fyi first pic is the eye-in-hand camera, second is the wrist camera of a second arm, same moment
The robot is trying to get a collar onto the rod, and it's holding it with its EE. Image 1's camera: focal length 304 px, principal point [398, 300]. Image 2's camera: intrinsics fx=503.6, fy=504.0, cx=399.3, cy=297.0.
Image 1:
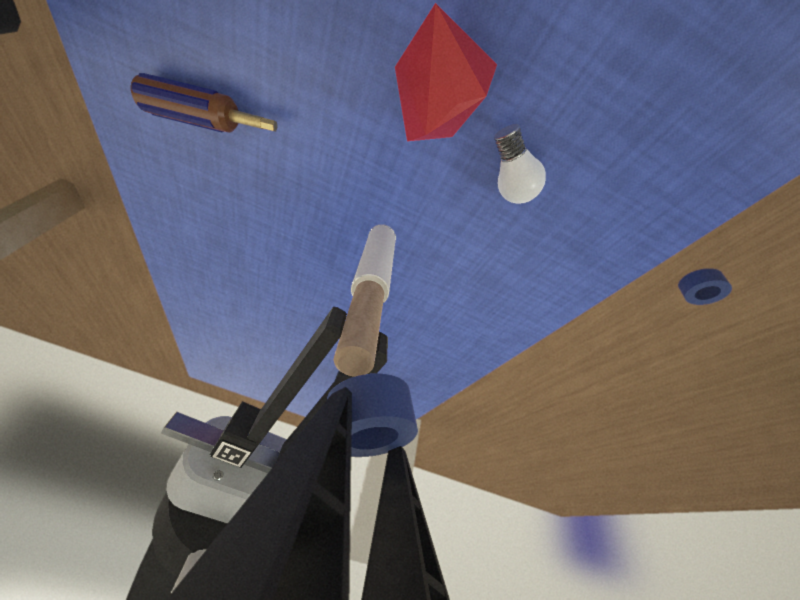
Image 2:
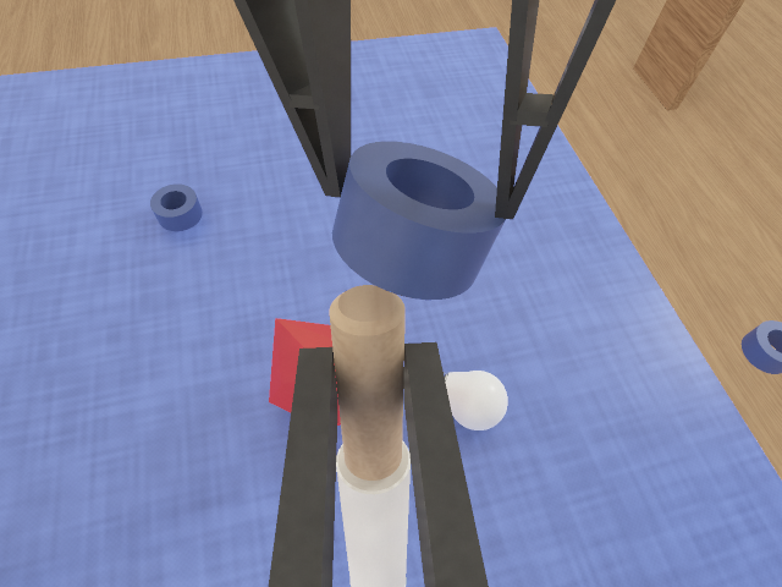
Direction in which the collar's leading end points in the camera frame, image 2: [-0.29, 0.73, 0.63]
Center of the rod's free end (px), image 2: [367, 302]
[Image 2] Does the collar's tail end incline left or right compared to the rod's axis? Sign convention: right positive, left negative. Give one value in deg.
+16
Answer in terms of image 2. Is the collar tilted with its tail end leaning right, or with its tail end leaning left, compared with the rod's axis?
Right
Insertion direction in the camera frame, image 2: [-0.01, 0.78, 0.63]
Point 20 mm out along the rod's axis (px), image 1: [343, 407]
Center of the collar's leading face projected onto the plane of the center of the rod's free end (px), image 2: [405, 296]
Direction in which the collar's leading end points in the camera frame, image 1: [-0.16, -0.68, 0.72]
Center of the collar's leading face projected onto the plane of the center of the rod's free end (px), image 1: [372, 372]
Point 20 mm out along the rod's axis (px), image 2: [363, 219]
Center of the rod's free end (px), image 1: [353, 365]
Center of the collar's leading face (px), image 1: [369, 396]
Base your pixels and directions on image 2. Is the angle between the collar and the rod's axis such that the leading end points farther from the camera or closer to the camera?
Farther
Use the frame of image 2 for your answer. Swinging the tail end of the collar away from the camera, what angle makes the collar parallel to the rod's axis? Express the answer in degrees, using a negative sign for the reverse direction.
+2
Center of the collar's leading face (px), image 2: [406, 249]
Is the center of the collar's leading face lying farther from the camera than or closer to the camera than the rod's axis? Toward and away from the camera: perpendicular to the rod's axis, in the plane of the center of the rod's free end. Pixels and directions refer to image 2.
Farther
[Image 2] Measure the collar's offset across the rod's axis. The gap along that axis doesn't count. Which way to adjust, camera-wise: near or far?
Near.
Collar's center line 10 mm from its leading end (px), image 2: [421, 206]
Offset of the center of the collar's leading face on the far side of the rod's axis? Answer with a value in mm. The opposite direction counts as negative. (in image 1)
+2.0
